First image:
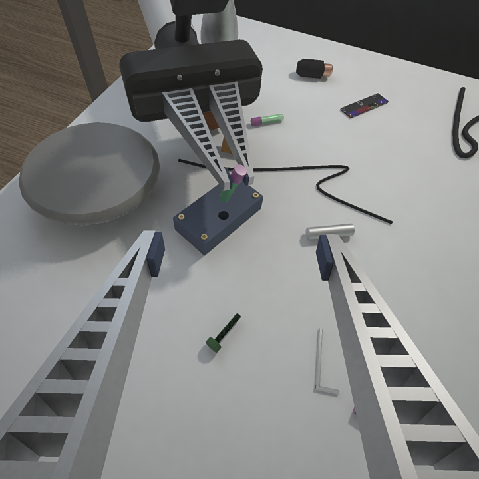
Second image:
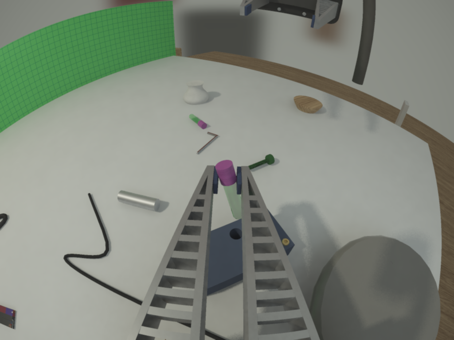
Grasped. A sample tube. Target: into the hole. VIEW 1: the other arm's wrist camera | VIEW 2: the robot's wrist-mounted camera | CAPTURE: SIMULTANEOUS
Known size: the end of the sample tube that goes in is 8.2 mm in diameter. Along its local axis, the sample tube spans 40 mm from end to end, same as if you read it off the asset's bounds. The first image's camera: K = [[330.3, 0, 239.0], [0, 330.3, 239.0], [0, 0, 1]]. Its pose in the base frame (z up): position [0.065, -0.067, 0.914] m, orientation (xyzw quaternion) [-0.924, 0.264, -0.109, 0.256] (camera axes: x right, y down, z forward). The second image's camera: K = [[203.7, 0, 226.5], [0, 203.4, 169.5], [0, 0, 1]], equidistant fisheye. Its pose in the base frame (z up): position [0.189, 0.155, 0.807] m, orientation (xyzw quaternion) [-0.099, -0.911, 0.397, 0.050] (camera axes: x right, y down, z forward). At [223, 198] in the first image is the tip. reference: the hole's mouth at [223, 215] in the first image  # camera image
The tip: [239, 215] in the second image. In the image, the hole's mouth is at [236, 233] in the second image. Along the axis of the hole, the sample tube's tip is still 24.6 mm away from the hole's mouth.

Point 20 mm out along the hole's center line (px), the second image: [237, 219]
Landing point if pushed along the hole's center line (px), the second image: [237, 233]
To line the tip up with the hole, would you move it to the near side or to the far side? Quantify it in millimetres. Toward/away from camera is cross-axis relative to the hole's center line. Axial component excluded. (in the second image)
0.5 mm to the near side
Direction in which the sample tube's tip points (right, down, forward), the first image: [-0.36, 0.44, 0.82]
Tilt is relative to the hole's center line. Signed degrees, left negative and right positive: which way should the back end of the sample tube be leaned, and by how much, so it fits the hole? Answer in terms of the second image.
+16°
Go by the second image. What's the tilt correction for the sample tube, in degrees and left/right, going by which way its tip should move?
16° left
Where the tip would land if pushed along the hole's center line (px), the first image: [222, 215]
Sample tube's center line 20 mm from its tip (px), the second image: [232, 192]
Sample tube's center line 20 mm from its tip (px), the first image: [231, 185]
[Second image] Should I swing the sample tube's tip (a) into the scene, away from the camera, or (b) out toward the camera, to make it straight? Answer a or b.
a
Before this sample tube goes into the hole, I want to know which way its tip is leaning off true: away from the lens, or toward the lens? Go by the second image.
Toward the lens
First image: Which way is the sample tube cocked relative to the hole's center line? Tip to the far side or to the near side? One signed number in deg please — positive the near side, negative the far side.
-4
